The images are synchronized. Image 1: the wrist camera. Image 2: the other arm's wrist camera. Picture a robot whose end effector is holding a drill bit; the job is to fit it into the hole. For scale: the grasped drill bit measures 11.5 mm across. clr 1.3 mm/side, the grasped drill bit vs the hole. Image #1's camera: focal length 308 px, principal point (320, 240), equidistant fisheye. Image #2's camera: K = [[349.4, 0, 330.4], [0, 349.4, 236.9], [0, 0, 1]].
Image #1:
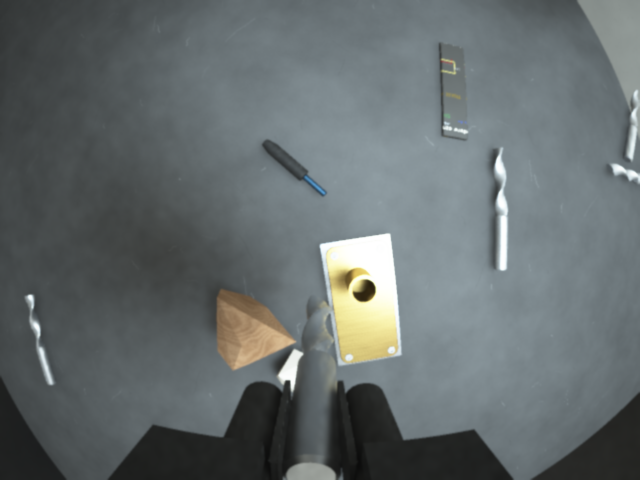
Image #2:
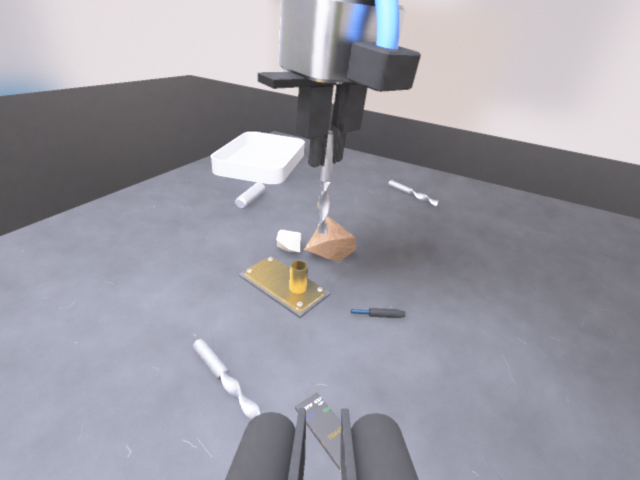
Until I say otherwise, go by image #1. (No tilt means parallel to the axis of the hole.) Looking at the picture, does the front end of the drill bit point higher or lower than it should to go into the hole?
higher

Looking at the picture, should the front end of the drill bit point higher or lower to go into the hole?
lower

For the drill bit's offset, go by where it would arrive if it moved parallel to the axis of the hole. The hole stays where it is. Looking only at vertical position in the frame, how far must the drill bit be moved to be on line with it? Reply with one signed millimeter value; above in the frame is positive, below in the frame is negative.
-1.2 mm

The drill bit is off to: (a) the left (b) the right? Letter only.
a
